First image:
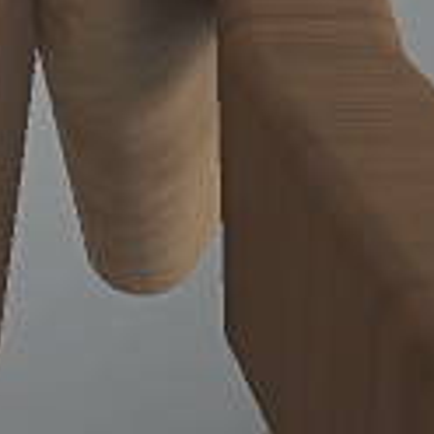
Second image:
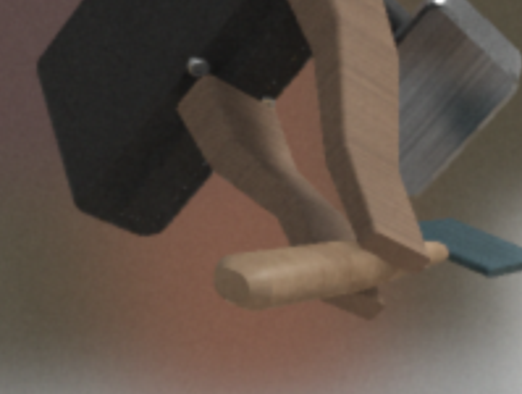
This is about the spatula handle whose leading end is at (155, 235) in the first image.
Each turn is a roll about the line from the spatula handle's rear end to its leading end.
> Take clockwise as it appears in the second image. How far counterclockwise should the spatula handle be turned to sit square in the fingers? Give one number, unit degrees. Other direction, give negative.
-29

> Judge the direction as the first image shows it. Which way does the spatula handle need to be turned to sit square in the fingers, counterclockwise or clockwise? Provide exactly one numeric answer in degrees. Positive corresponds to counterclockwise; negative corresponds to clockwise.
+29

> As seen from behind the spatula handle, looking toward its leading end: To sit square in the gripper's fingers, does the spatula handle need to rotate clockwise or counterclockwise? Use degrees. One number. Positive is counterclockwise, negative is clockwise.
+29

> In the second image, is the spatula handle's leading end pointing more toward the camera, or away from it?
Toward

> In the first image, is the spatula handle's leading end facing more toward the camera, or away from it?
Away
